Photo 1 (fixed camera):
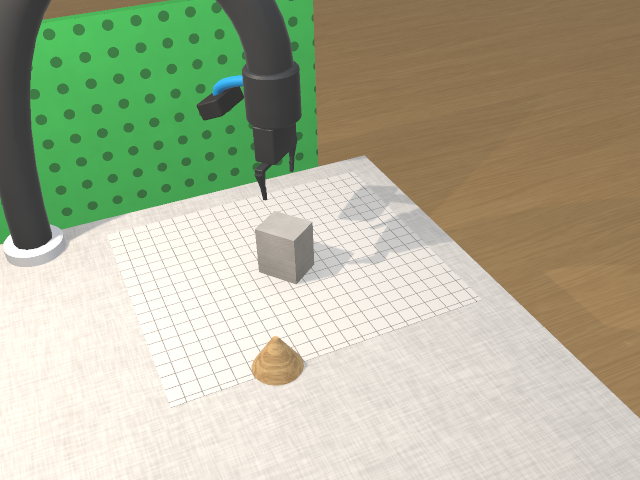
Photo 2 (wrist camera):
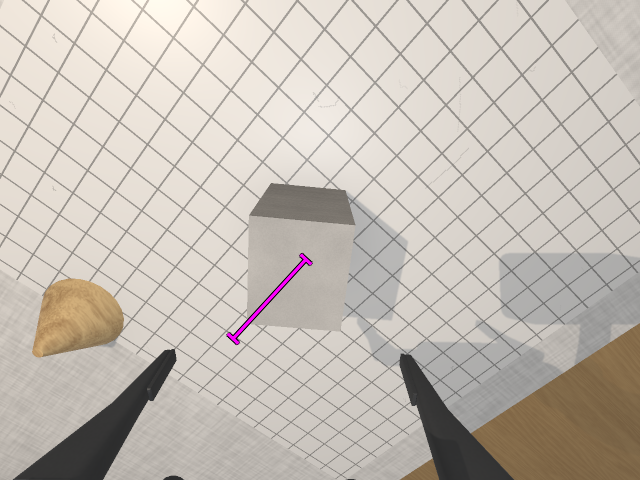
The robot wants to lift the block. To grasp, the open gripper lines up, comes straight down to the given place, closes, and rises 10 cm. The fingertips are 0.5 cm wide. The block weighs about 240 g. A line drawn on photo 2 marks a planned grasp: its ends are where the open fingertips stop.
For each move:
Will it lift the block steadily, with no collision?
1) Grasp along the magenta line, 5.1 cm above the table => No
